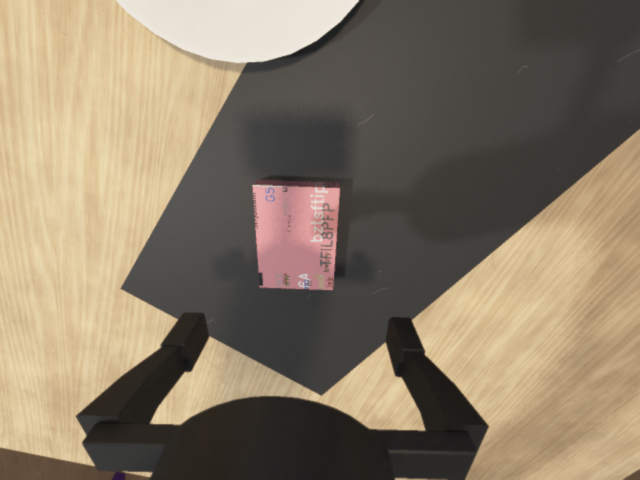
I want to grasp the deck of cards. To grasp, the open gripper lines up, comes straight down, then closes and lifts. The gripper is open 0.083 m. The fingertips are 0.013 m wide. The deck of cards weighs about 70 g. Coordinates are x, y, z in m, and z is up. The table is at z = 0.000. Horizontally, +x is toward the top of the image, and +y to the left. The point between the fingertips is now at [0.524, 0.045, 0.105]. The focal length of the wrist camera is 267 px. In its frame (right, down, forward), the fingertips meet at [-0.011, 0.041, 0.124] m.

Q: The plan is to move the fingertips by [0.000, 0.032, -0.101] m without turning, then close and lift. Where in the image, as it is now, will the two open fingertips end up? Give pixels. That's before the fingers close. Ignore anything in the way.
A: [217, 237] and [320, 239]

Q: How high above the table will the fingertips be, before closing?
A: 0.004 m

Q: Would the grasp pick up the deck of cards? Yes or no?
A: No

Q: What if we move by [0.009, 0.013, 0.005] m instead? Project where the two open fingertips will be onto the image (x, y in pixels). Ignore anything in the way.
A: [169, 317] and [362, 321]

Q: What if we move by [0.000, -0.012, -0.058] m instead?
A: [260, 263] and [385, 266]
